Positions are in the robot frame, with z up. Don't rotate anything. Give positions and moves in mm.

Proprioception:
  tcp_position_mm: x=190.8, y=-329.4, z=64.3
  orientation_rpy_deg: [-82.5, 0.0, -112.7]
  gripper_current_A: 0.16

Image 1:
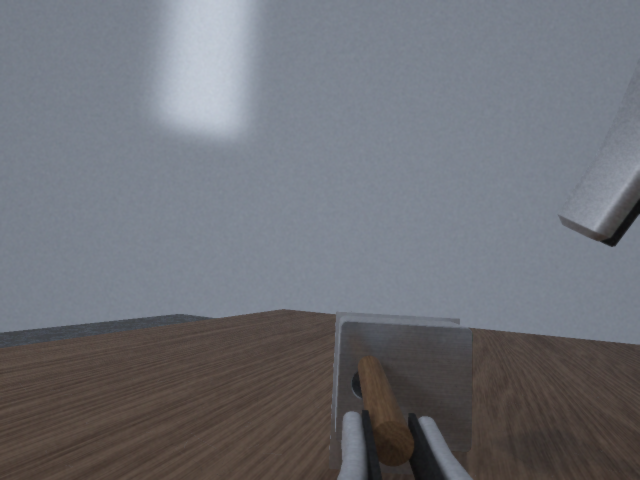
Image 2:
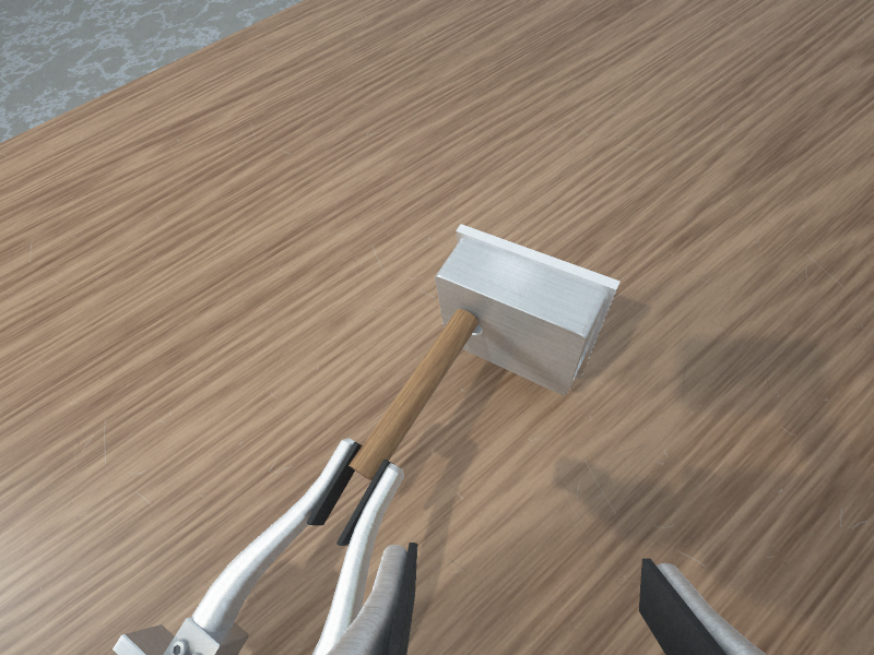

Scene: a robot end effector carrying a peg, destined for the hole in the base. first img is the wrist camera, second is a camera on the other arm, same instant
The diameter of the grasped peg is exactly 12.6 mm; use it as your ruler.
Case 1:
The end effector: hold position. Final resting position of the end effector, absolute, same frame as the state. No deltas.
x=190.8, y=-329.4, z=64.3
